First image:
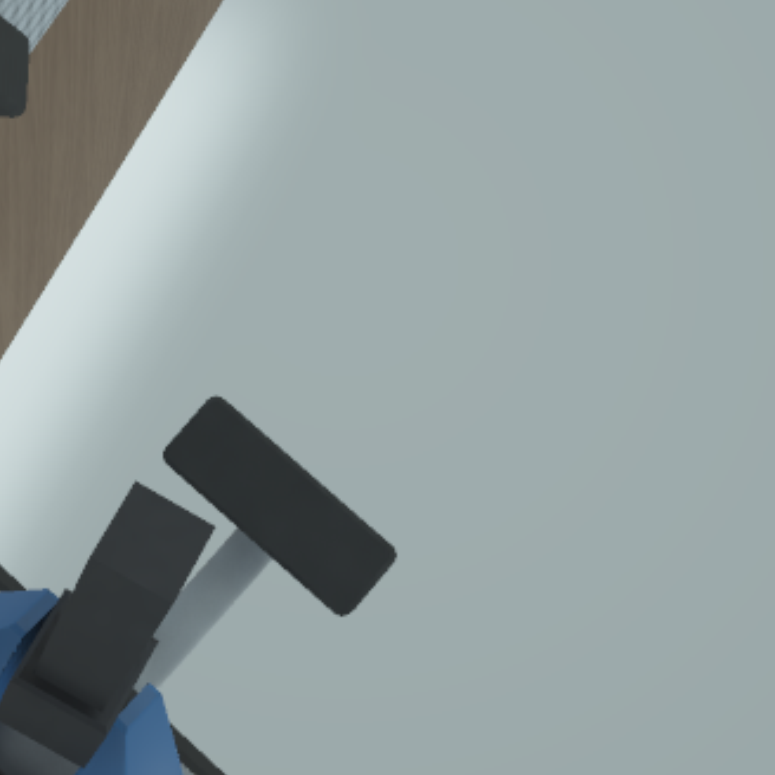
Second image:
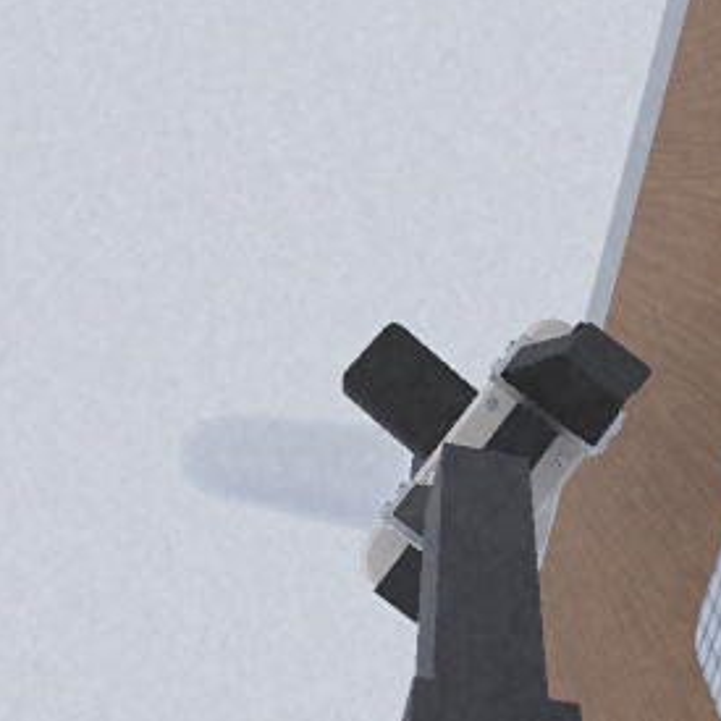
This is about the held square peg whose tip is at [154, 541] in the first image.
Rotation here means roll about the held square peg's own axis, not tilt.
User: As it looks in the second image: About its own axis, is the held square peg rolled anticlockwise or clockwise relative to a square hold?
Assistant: Clockwise
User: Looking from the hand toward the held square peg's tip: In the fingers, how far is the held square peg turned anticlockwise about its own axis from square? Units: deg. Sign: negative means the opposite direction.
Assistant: -14
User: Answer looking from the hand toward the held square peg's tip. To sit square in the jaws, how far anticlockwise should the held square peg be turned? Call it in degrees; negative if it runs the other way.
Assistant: 14
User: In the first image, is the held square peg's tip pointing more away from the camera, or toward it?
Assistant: Toward
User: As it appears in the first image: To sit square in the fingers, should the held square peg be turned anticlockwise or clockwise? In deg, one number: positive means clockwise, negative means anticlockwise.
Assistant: 14
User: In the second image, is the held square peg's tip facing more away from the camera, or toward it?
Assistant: Away
